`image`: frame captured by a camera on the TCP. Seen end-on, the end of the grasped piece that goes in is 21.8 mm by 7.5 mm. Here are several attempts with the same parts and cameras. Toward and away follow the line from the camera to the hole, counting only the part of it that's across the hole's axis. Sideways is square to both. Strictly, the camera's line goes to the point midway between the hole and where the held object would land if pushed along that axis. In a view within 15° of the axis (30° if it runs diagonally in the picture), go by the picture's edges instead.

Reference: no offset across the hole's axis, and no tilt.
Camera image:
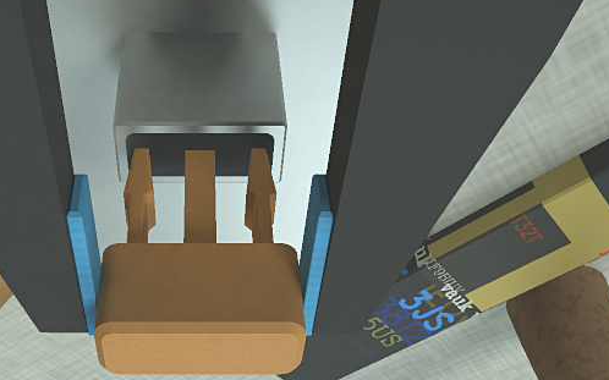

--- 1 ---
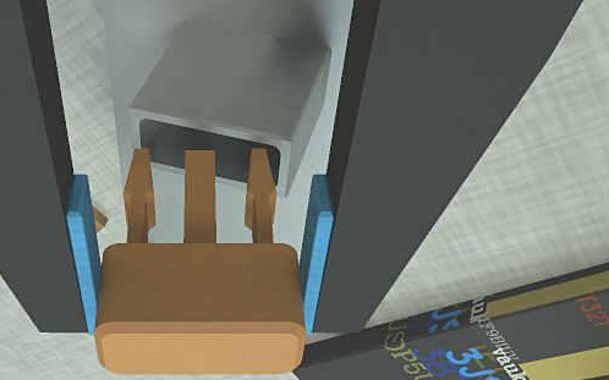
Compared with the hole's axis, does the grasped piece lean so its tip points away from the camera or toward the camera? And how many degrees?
7.8° away

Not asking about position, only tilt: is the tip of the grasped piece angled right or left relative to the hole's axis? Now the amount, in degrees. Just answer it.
17.2° left
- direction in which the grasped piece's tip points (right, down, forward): [0.00, -0.78, 0.62]

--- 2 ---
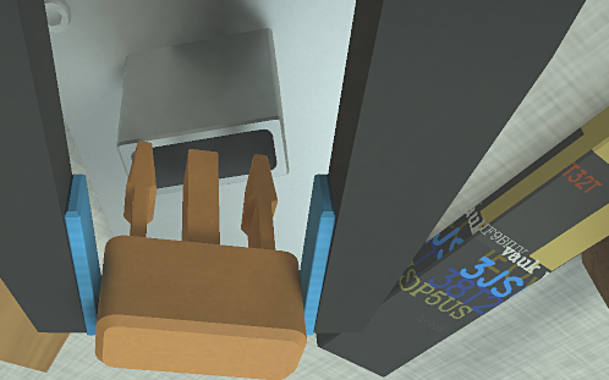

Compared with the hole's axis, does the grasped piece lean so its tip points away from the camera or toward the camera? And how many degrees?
0.0°

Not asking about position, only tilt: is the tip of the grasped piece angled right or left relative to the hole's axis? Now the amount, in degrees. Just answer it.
0.0°
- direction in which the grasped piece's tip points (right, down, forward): [0.00, -0.79, 0.62]

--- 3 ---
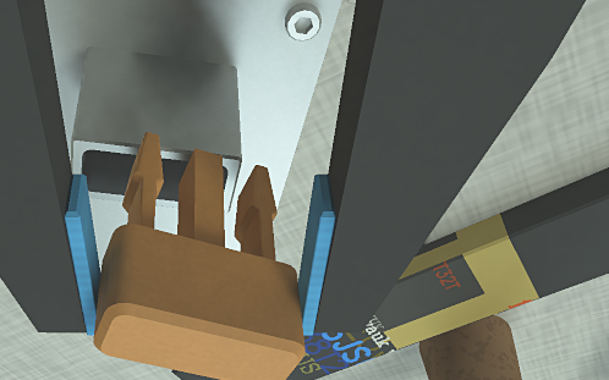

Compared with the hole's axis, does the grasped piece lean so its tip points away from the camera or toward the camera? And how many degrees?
0.0°

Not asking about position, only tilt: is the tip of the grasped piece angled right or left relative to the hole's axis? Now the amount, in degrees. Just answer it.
0.0°
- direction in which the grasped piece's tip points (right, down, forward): [0.00, -0.78, 0.62]

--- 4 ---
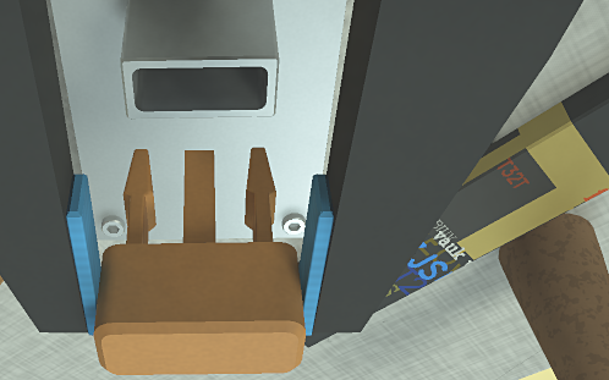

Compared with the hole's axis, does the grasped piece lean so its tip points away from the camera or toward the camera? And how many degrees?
0.1° toward

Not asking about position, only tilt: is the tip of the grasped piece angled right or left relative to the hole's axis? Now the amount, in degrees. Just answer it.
0.1° left
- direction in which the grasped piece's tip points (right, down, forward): [0.00, -0.78, 0.62]

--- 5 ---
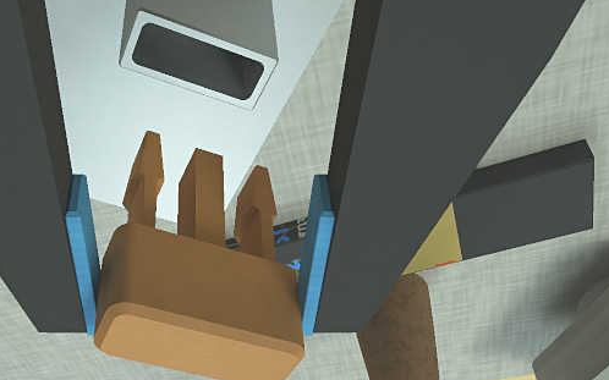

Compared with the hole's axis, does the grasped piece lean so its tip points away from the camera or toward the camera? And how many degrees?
0.1° away

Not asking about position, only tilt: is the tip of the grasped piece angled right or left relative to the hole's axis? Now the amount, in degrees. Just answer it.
0.0°
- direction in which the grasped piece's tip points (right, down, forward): [0.00, -0.78, 0.62]

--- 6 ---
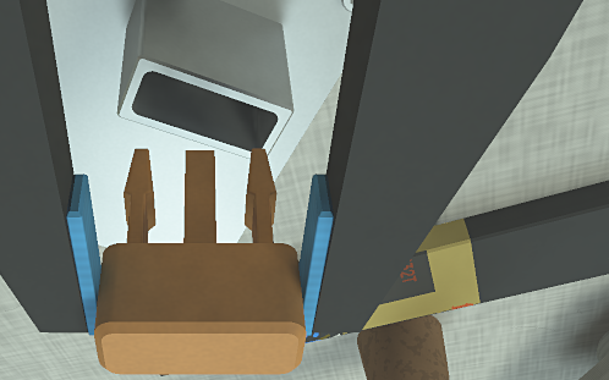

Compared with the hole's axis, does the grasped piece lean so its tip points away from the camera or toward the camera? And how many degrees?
0.1° away

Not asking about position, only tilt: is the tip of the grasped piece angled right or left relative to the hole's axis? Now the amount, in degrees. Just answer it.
0.2° right
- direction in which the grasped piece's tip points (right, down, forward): [0.00, -0.78, 0.62]
